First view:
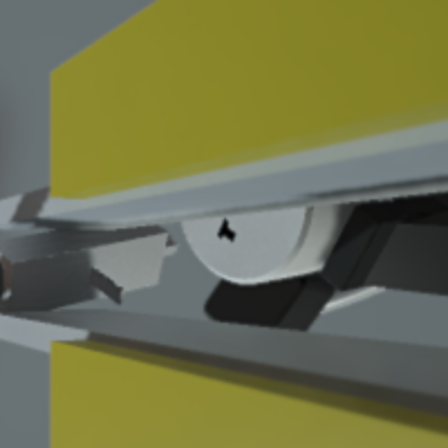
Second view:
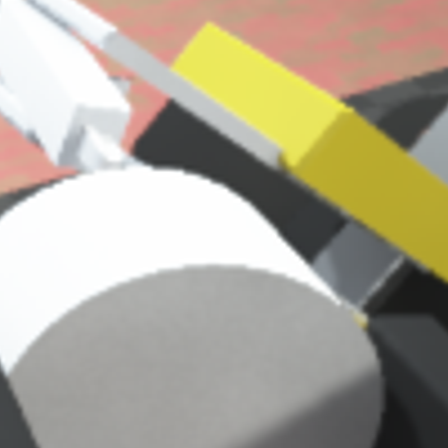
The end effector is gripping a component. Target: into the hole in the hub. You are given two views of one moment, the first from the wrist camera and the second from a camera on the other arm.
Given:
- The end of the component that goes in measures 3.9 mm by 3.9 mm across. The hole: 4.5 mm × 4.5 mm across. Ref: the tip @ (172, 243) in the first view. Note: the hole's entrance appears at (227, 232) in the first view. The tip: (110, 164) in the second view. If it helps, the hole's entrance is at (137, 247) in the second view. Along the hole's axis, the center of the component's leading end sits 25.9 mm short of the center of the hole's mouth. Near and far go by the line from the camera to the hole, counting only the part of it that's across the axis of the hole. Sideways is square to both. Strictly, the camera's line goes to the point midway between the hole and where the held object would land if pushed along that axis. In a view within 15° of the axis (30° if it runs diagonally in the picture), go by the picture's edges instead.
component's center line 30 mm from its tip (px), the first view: (33, 273)
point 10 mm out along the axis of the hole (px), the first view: (192, 237)
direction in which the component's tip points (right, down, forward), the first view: [0.82, -0.18, 0.54]
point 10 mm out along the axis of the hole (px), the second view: (98, 192)
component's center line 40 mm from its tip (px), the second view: (10, 15)
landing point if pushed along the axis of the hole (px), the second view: (212, 297)
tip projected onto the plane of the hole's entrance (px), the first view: (269, 230)
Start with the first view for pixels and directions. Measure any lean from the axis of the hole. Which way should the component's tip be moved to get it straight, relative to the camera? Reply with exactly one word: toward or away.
away
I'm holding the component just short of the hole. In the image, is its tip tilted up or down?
Up
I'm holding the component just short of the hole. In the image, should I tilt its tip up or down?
Down
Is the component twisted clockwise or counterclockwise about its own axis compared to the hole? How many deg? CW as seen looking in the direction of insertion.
Unclear from this view: probably between 2.0° counterclockwise and 34.0° counterclockwise. I'd look again from closer, or from another side.
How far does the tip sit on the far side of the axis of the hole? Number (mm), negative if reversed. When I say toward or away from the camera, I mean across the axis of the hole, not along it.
-10.8
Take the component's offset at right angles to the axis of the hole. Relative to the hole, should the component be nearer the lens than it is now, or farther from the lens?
Farther
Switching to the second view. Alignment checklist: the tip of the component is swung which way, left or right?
left
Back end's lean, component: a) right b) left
a
